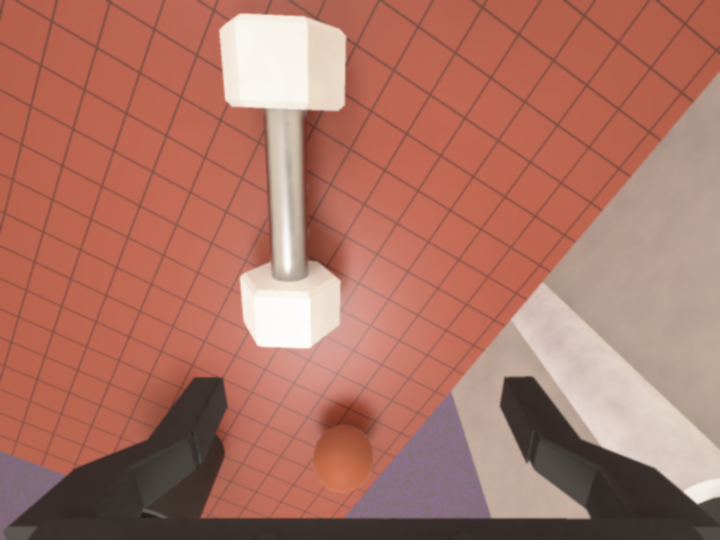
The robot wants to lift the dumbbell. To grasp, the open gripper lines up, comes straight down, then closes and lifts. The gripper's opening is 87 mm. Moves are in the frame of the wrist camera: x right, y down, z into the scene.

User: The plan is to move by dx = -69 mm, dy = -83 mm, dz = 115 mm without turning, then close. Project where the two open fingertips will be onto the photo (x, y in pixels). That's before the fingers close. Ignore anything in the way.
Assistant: (178, 197) and (320, 197)

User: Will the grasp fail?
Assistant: No
